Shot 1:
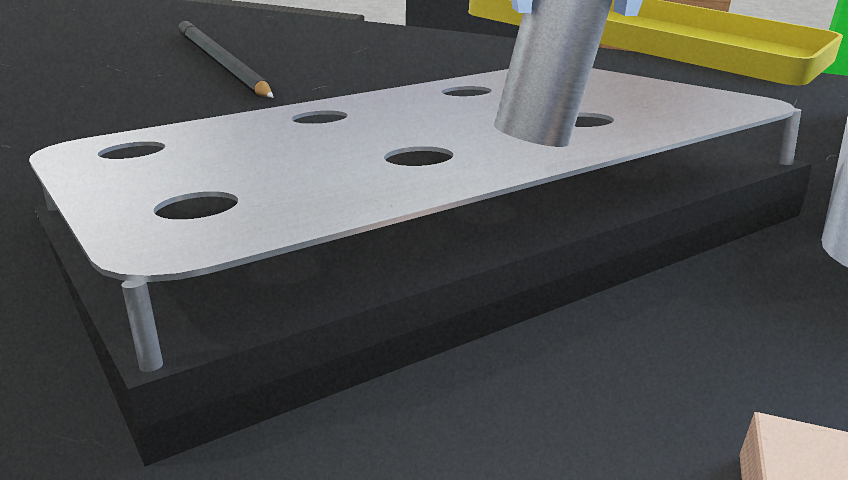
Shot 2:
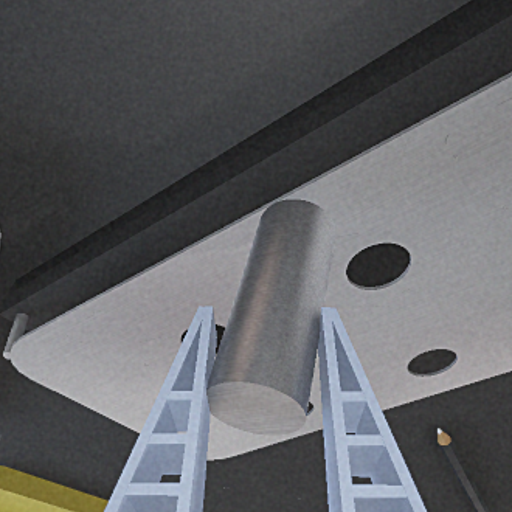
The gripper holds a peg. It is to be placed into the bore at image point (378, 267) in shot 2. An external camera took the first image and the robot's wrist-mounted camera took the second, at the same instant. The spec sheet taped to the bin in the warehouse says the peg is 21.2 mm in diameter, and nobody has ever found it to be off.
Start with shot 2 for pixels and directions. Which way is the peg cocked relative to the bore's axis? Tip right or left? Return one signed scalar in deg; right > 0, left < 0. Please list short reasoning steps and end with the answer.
Tip at [296, 232]
50 mm back along its center line: [259, 387]
If it were straight, that would be at [321, 390]
The difference has a component of 58.1 px left
At about 4.74 px/mm, that's 58.1 / 4.74 = 12.3 mm
Its back end leans asin(12.3 / 50) = 14° that way, so its tip points right
Answer: 14
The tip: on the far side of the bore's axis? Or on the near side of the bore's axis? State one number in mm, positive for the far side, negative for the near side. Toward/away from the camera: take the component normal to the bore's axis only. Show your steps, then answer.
Shot 2: tip at [296, 232], bore at [378, 267]
Shot 1: tip at [531, 134], bore at [418, 155]
Let g be the gap along the axis, d the offset away from shot 2's camera, and s the offset to the right in shot 2
s ≈ -21.0 mm
In shot 2 it looks -16.0 mm out along the axis: 0.73 g + 0.68 d + 0.06 s = -16.0
In shot 1 it looks 4.6 mm out along the axis: 0.96 g + 0.26 d - 0.09 s = 4.6
Solving: g = 12.3 mm, d = -34.8 mm
Answer: -34.8
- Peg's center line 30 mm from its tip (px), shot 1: [562, 23]
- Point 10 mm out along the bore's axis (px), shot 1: [417, 124]
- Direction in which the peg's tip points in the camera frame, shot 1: [-0.22, 0.91, 0.36]
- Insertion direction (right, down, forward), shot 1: [0.04, 0.92, 0.38]
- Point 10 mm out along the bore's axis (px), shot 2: [384, 289]
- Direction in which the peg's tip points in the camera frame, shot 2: [0.20, -0.79, 0.58]
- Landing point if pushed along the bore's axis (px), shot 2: [292, 203]
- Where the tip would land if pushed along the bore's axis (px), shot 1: [530, 177]
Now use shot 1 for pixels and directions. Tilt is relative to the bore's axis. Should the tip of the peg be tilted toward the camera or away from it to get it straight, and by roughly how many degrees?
Away from the camera, 2°
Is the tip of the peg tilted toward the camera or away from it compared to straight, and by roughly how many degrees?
Toward the camera, 2°
